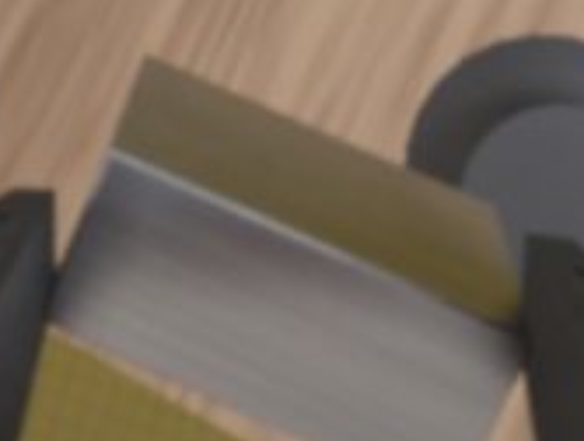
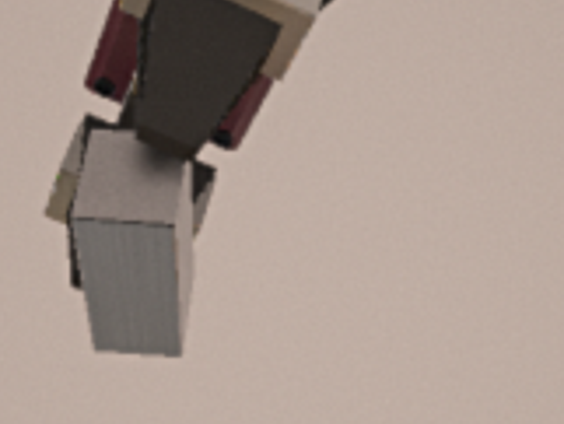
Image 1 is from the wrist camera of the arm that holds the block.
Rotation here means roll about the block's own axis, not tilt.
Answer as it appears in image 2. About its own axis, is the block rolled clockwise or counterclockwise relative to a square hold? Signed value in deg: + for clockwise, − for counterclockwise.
-20.1
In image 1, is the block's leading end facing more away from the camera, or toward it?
Away
